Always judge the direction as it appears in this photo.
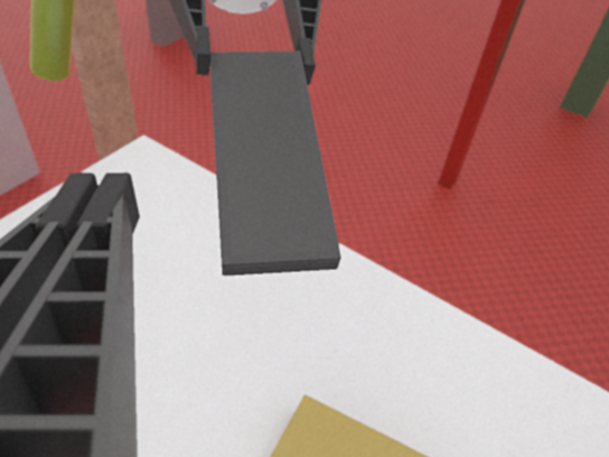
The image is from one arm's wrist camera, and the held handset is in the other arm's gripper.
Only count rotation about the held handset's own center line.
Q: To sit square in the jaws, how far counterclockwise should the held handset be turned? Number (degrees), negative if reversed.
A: -8
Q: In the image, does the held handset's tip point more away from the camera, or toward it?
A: toward
